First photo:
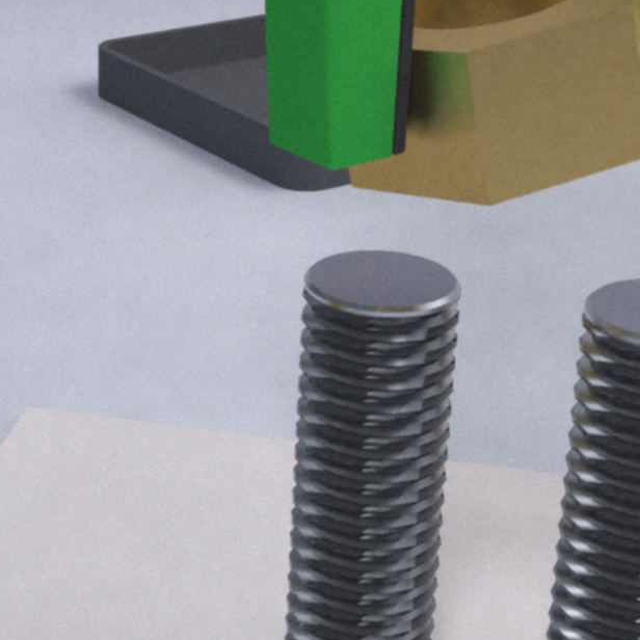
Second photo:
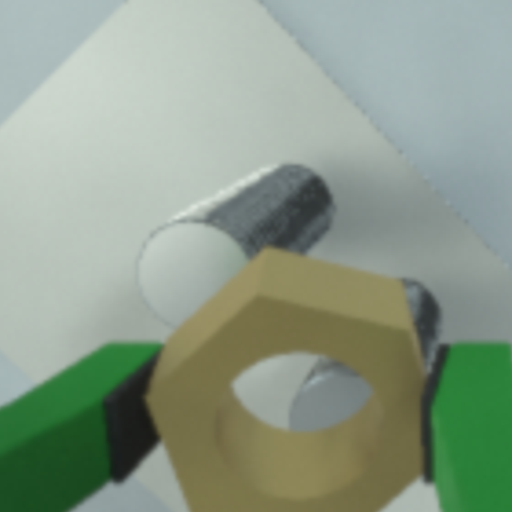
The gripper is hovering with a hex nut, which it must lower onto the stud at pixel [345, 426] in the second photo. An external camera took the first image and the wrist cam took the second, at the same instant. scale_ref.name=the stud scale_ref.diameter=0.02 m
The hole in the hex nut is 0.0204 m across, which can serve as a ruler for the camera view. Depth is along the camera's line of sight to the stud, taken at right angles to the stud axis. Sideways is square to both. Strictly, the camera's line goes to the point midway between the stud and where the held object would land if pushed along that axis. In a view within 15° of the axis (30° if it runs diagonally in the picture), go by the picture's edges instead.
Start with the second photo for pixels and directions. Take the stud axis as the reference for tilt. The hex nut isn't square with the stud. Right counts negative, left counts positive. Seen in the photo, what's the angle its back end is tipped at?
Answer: -13°
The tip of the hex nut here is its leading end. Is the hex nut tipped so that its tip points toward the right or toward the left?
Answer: Its tip points toward the left.
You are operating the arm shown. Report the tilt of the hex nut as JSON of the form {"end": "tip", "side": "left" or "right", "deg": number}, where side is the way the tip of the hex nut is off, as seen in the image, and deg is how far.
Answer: {"end": "tip", "side": "left", "deg": 13}
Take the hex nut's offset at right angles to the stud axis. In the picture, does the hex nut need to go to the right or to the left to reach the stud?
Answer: It needs to go to the right.
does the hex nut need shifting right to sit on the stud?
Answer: yes
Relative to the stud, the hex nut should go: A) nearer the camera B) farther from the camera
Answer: B
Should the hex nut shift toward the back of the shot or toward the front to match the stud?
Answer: Toward the back
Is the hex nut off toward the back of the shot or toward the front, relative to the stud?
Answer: Toward the front
